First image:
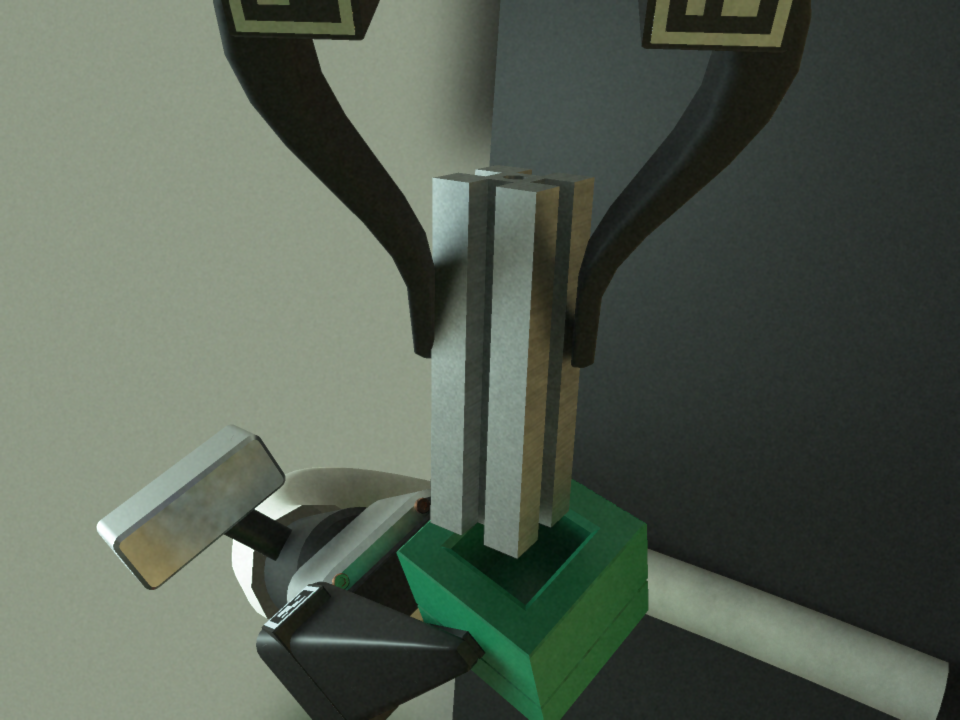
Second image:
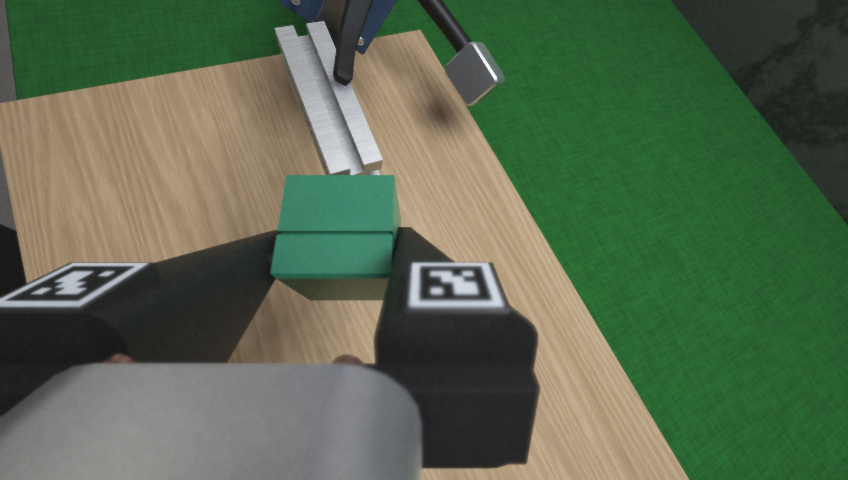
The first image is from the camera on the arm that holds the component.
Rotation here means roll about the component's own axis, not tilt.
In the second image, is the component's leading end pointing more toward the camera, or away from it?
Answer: Toward
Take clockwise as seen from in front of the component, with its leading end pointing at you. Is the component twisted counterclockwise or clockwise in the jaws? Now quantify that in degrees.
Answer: Counterclockwise, 28 deg
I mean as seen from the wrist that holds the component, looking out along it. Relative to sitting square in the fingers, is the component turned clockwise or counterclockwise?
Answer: Clockwise
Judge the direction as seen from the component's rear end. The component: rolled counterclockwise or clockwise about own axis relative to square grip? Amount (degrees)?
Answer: Clockwise, 28 deg
